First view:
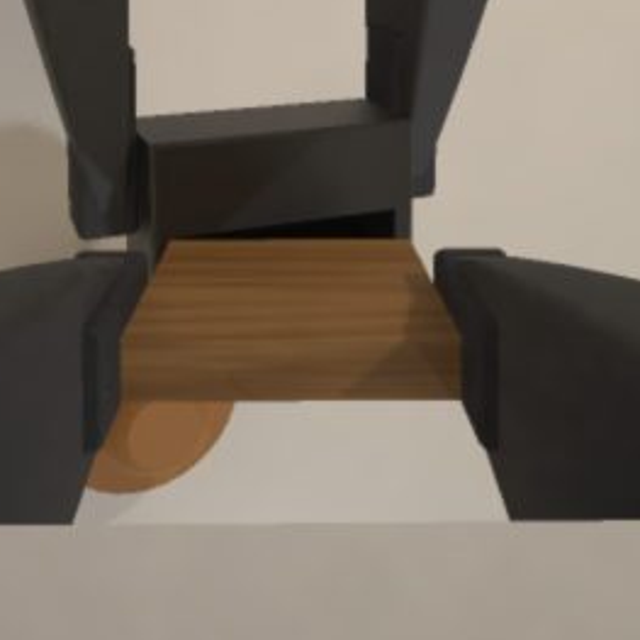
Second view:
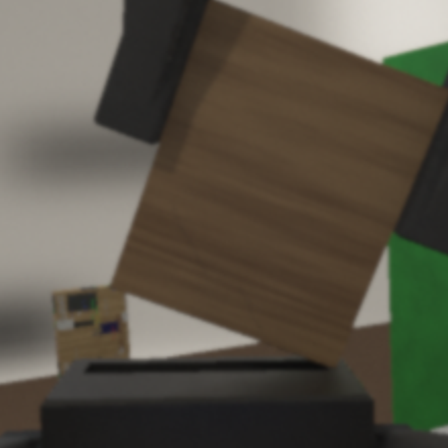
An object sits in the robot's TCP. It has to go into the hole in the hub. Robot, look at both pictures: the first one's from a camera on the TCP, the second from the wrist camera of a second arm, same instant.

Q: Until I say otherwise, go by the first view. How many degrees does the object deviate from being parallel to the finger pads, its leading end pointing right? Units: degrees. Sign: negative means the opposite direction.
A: 0
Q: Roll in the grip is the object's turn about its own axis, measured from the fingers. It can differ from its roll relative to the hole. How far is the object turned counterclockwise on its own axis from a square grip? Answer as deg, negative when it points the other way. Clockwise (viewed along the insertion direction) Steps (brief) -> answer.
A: Across its leading end, its midline runs from (170, 261) to (410, 260)
Square in the fingers, that would run from (170, 261) to (410, 260)
So it's rolled about 0°
Answer: 0
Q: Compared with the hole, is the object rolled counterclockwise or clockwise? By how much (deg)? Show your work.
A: Across its leading end, its midline runs from (170, 261) to (410, 260)
Matched to the hole, that would run from (170, 264) to (410, 257)
So it's rolled about 1° clockwise
Answer: clockwise, 1 degree
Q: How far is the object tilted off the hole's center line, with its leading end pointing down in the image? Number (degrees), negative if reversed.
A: 5
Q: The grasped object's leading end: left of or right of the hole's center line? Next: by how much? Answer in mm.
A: left, 2.9 mm
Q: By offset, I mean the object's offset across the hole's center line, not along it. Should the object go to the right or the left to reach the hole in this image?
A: The right
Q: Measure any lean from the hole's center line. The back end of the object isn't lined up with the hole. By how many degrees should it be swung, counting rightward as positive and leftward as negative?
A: +21°
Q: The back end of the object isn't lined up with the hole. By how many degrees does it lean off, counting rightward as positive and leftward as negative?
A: -21°
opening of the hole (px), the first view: (291, 244)
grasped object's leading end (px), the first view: (290, 260)
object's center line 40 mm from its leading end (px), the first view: (291, 347)
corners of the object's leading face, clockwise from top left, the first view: (170, 240), (410, 238), (410, 281), (171, 282)
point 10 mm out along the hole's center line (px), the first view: (313, 264)
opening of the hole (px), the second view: (206, 366)
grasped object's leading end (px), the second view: (223, 323)
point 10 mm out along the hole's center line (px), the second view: (206, 307)
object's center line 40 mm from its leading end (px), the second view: (311, 92)
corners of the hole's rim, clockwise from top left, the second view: (89, 362), (322, 359), (329, 370), (82, 373)
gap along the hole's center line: 7.3 mm
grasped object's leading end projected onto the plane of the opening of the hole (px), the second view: (224, 366)
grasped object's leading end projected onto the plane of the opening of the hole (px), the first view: (275, 246)
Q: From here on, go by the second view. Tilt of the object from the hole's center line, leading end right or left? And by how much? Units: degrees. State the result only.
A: left, 21 degrees
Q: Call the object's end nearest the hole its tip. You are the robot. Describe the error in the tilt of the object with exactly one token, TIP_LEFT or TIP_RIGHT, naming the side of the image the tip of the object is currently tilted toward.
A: TIP_LEFT
